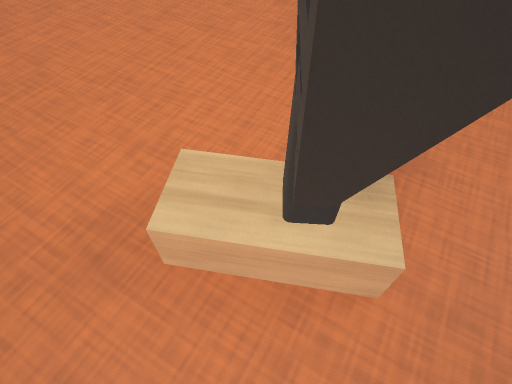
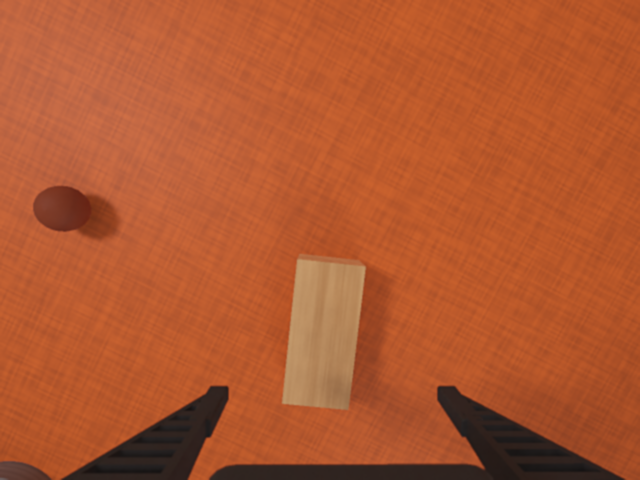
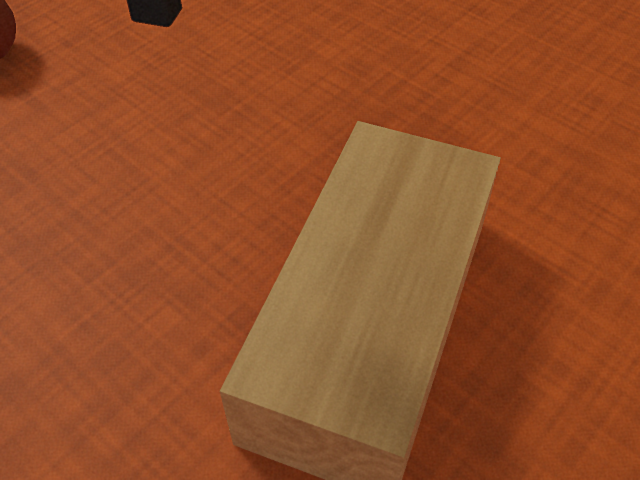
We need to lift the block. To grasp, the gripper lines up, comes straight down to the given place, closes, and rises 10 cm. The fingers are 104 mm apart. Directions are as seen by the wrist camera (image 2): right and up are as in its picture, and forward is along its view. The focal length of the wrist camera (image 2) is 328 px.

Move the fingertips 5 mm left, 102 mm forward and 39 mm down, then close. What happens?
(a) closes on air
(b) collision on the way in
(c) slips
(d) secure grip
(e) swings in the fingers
d

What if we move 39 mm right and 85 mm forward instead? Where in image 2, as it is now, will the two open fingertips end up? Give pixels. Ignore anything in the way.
(311, 340) and (447, 340)

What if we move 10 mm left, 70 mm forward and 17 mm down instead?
(242, 370) and (387, 371)

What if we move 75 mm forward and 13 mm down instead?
(257, 362) and (400, 363)

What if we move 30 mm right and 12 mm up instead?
(290, 369) and (497, 370)

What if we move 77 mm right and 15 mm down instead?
(384, 423) and (590, 423)

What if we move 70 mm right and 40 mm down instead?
(369, 472) and (575, 471)

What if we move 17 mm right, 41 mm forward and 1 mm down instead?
(274, 364) and (440, 364)
